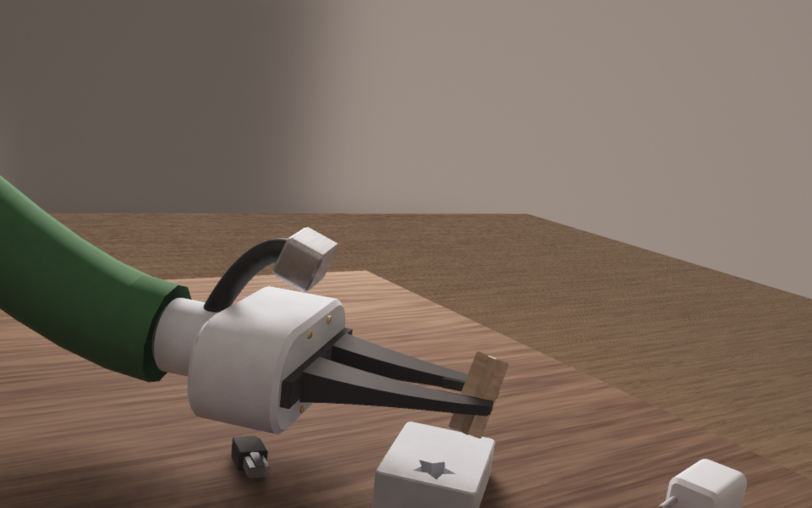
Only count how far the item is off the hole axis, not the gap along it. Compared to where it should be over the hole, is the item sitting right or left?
right
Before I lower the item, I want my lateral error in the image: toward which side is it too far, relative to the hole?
The right.
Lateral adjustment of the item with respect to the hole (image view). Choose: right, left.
Left
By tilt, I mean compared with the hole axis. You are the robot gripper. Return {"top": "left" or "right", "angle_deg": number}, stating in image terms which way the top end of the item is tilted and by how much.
{"top": "right", "angle_deg": 13}
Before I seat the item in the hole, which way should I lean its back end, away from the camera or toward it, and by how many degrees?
Toward the camera, by 18 degrees.
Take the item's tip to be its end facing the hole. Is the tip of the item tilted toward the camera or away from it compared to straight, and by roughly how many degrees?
Toward the camera, 18°
